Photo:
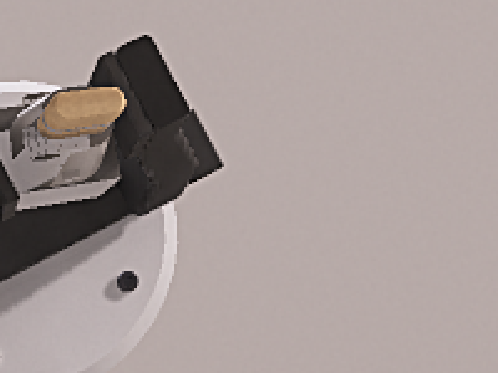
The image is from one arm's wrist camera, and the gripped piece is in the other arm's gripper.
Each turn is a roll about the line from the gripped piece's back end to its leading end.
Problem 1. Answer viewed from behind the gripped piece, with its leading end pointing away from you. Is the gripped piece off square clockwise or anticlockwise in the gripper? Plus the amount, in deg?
17° anticlockwise
